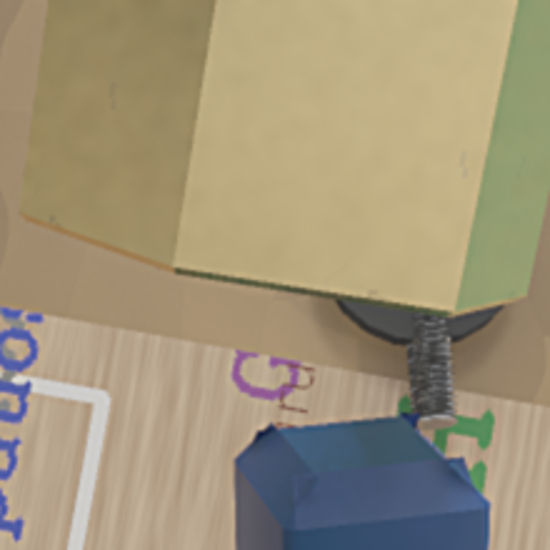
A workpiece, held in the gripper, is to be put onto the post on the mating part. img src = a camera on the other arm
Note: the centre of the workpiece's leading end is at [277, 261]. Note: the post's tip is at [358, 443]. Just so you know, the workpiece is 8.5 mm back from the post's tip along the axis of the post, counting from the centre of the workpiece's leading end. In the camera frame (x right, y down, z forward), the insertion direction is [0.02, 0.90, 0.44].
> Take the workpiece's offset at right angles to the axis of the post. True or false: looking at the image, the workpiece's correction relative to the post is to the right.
True
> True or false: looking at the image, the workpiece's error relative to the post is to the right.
False
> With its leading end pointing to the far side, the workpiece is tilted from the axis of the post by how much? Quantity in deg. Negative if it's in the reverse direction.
-9
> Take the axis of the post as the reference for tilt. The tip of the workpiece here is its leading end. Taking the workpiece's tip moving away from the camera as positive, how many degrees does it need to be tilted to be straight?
9°
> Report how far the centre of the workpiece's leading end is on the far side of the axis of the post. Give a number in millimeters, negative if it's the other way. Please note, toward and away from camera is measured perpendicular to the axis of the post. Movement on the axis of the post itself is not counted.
-0.7
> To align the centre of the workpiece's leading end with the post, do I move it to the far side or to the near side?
far side
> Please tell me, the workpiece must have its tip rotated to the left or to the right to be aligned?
To the right.
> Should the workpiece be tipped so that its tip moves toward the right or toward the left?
Its tip should move toward the right.
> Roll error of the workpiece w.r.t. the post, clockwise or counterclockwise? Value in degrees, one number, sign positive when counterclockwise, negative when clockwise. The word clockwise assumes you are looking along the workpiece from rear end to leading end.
-8
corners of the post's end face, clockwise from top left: [251, 423], [413, 406], [471, 463], [298, 483]
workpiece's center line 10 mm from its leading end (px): [320, 19]
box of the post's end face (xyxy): [251, 406, 471, 483]
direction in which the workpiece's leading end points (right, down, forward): [-0.17, 0.94, 0.30]
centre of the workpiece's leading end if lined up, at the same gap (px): [359, 256]
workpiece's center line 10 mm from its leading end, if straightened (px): [274, 18]
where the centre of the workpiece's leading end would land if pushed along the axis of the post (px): [279, 449]
